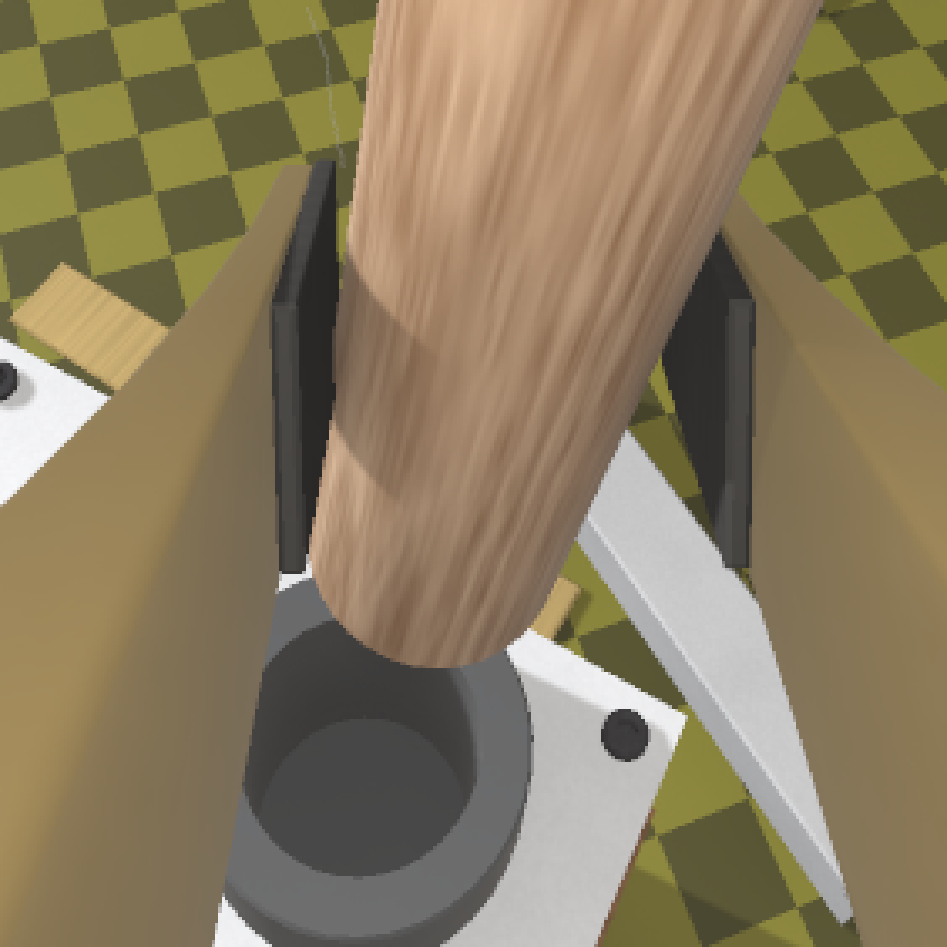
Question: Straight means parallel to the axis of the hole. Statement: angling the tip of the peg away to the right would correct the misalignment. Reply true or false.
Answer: true
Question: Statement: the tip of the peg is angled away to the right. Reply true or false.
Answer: false
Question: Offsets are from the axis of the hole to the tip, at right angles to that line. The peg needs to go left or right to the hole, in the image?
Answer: Left
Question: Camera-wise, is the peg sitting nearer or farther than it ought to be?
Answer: farther
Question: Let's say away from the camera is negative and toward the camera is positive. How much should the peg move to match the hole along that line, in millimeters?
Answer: +7.5 mm
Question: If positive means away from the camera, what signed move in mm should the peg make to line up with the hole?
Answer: -7.5 mm
